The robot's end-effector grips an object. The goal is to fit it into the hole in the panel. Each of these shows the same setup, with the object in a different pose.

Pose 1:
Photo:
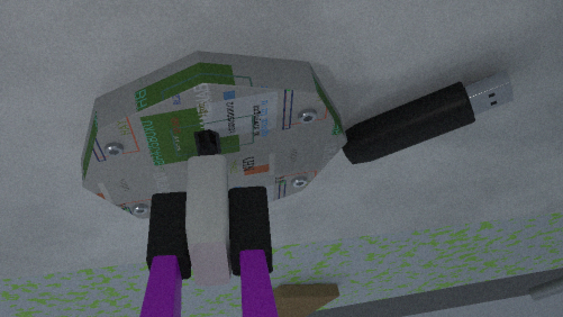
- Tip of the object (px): [209, 159]
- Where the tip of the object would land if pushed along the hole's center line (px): [208, 148]

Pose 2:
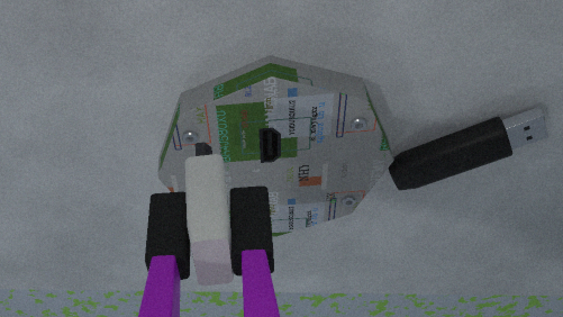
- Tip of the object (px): [205, 160]
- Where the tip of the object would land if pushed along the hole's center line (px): [205, 107]

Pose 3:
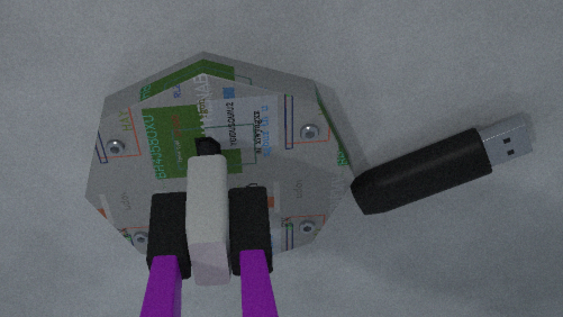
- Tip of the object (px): [209, 159]
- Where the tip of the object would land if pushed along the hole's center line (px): [209, 158]

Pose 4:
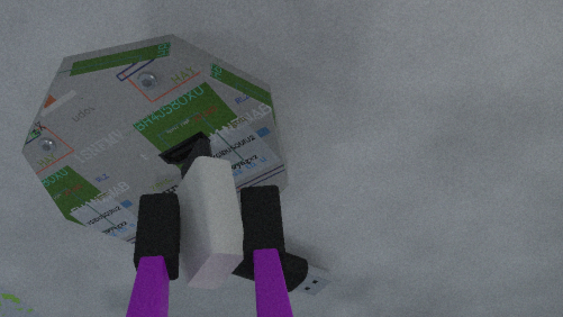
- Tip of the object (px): [196, 154]
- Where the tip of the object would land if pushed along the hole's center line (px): [197, 139]

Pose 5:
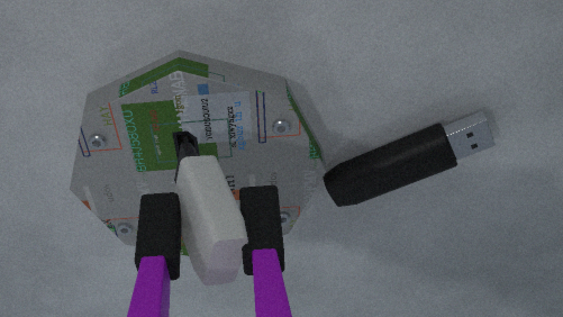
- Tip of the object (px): [184, 161]
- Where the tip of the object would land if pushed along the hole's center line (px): [185, 140]

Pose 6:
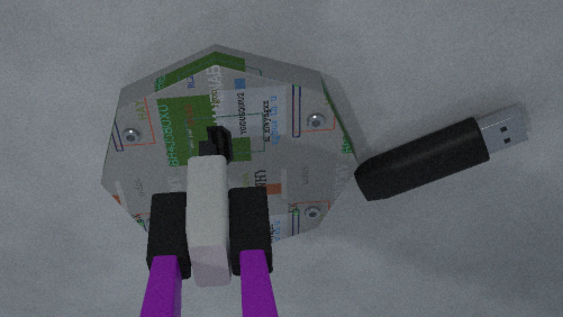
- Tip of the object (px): [209, 157]
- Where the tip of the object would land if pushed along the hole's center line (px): [209, 136]
